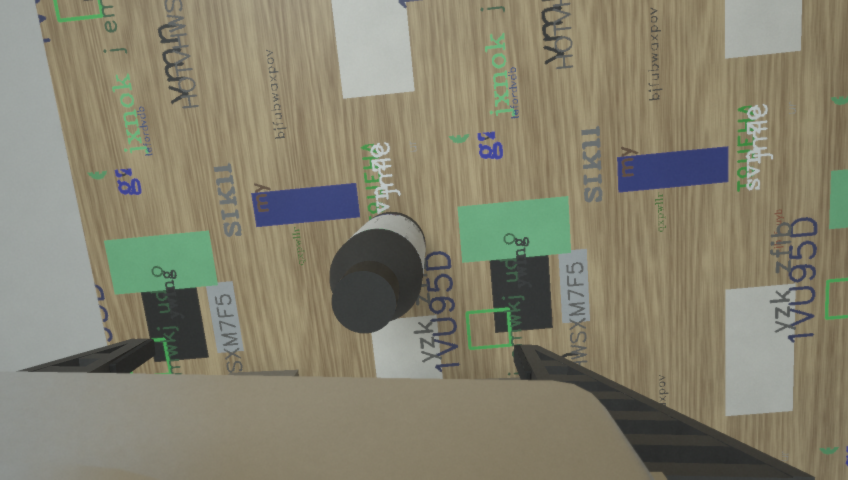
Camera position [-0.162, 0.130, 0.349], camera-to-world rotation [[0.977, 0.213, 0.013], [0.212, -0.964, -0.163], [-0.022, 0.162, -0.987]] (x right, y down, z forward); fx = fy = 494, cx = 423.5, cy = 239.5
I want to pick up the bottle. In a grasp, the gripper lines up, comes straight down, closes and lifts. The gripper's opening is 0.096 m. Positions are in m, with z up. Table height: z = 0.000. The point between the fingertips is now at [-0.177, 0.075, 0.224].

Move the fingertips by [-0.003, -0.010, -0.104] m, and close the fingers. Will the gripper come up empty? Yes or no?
No

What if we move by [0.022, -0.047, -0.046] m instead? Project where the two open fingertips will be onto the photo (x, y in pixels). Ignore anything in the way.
[264, 429] and [520, 434]

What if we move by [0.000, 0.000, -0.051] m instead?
[232, 295] and [492, 298]
